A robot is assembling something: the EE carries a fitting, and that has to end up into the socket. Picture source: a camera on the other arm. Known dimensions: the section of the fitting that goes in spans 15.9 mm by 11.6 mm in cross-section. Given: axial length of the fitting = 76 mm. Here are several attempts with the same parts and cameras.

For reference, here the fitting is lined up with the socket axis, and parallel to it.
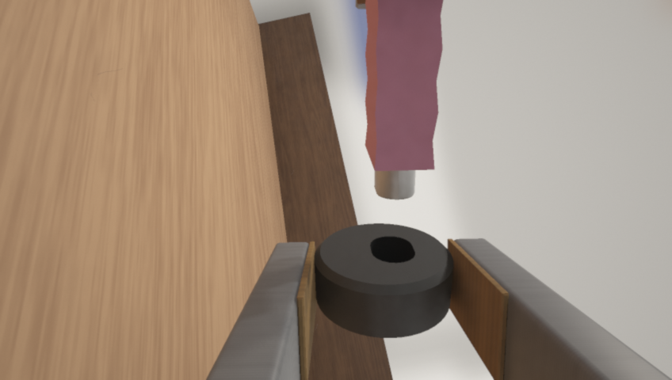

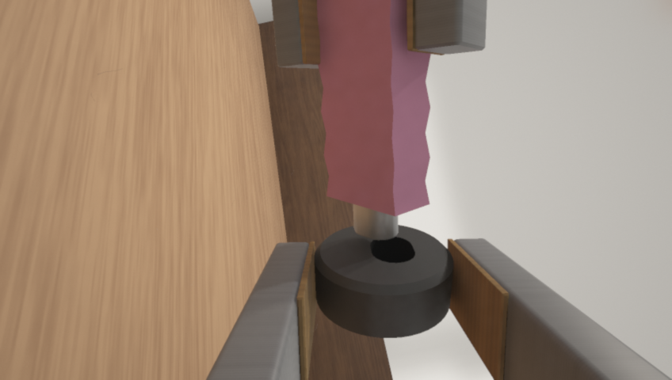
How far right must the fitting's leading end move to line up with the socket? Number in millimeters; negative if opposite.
5.4

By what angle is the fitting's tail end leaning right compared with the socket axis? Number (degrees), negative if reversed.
-3
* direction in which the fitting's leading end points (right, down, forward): [0.06, 0.97, 0.24]

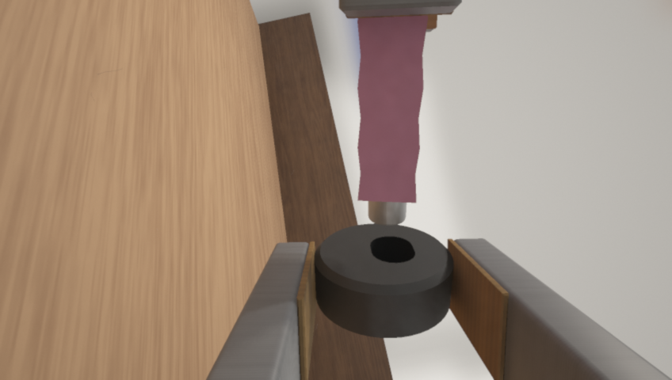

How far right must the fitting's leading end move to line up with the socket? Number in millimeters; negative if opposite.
1.9

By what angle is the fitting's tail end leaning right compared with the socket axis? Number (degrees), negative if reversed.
0
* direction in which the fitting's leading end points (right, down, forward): [0.02, 0.94, 0.35]

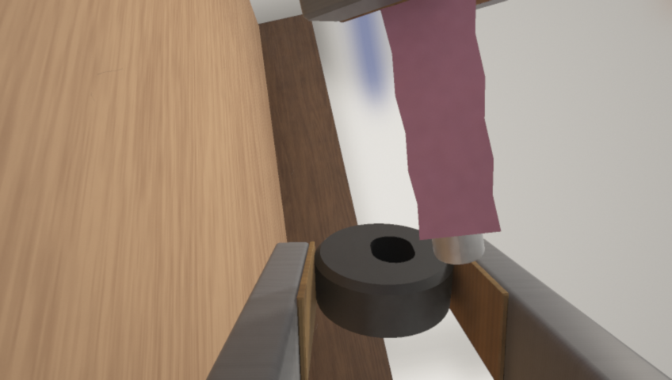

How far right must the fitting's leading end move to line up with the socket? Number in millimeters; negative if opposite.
-17.9

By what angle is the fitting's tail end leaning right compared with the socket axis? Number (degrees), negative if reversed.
-11
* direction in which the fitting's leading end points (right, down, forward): [0.21, 0.94, 0.27]

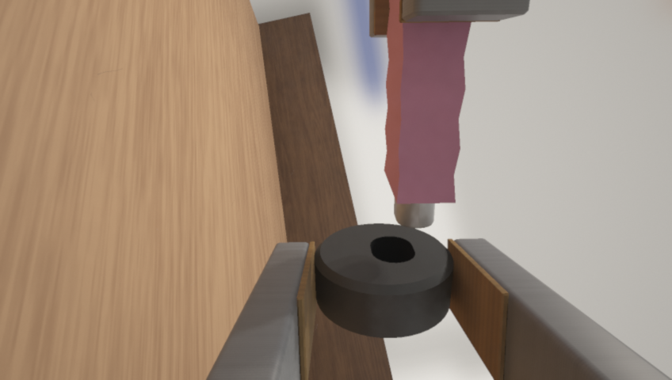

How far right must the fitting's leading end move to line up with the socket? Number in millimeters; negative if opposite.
-6.2

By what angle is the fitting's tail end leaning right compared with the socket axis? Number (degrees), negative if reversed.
0
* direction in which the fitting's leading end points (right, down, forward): [0.02, 0.95, 0.31]
